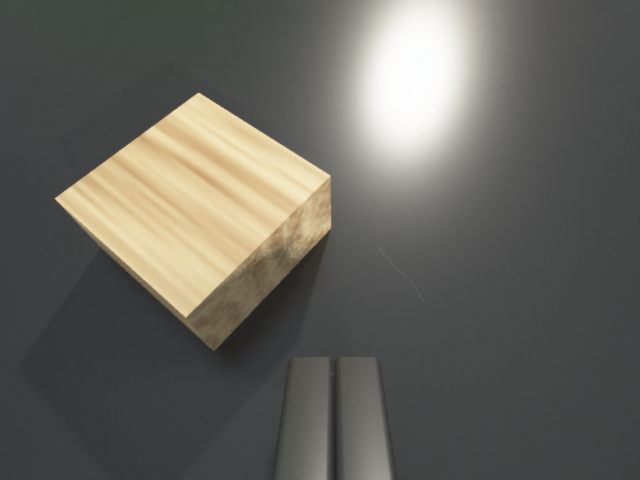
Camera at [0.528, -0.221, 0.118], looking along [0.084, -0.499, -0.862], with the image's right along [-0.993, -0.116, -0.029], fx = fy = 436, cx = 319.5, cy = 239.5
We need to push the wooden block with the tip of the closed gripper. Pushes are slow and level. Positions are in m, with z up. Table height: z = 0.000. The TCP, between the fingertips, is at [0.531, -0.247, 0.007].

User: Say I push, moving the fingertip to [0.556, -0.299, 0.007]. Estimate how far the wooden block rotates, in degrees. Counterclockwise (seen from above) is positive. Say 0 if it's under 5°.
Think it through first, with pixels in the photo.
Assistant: The push goes from [334, 376] to [269, 199].
In the photo, it goes mostly up.
The center of mass is at [205, 214]. Projected to the push's height, it's at [210, 225].
The push's line passes right of the center of mass.
Pushing up, right of the center of mass, turns it counterclockwise.
Answer: 31

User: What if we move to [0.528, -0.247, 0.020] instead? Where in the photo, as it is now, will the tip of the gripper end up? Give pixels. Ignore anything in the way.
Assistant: [346, 364]

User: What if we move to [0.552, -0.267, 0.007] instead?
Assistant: [265, 293]
